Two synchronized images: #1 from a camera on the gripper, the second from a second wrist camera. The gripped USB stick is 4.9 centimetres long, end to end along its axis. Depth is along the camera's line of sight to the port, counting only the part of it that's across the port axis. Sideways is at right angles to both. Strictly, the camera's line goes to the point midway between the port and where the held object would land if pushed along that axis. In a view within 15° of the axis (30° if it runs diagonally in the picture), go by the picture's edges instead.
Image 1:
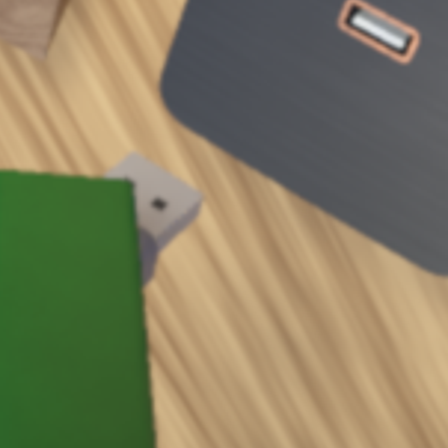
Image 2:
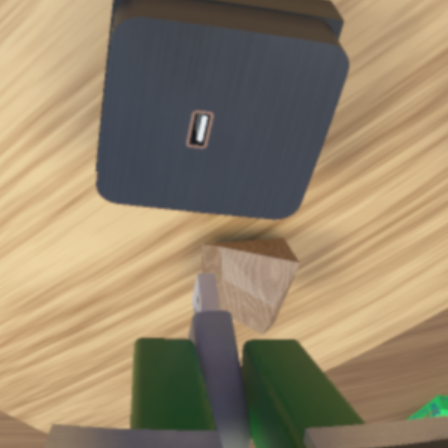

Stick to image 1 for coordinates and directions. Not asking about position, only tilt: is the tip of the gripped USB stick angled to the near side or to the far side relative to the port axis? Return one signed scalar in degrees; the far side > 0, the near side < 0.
-6
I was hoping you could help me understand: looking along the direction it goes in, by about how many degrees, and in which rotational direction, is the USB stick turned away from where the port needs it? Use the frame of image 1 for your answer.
5° counterclockwise
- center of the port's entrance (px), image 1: (378, 30)
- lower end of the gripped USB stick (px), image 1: (166, 182)
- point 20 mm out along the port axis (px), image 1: (331, 84)
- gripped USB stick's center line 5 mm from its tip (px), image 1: (144, 202)
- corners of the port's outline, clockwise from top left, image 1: (352, 1), (415, 35), (405, 58), (342, 24)
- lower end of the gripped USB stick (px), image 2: (203, 287)
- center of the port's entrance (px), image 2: (199, 129)
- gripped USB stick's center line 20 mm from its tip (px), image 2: (212, 355)
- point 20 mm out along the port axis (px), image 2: (203, 168)
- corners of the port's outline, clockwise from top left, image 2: (195, 112), (211, 114), (204, 146), (188, 144)
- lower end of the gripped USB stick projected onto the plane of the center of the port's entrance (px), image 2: (193, 149)
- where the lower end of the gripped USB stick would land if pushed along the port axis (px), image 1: (340, 5)
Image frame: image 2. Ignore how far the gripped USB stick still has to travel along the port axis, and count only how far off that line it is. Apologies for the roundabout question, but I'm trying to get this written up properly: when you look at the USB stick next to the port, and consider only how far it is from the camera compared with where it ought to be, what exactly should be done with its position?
Move it closer to the camera
